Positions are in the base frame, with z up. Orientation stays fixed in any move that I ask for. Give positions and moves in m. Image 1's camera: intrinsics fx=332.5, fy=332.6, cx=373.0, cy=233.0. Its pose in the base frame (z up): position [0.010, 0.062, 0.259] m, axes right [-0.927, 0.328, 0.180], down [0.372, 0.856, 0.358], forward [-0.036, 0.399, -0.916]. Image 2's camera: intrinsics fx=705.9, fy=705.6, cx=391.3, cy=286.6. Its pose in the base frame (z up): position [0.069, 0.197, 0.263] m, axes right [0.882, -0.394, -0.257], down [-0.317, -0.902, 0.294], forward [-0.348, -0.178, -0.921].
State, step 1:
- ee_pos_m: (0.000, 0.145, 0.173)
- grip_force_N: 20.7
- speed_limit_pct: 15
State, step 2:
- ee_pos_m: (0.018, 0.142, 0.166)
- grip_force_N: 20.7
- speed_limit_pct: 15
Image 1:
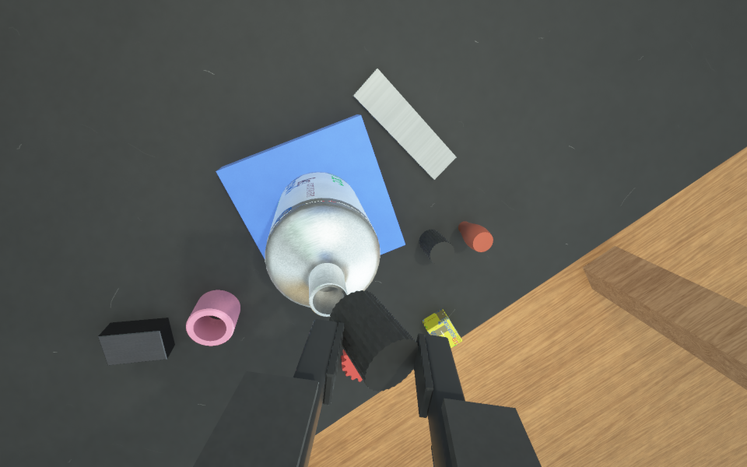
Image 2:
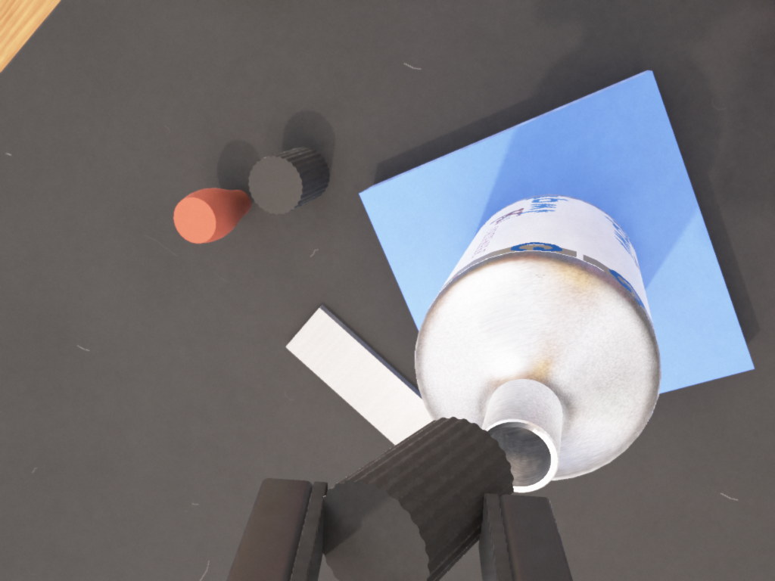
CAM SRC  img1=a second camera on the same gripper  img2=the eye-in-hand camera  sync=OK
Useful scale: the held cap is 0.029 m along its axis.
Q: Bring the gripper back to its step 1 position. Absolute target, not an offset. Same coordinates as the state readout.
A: (0.000, 0.145, 0.173)
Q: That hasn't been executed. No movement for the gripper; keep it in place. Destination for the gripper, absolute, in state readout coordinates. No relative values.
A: (0.018, 0.142, 0.166)
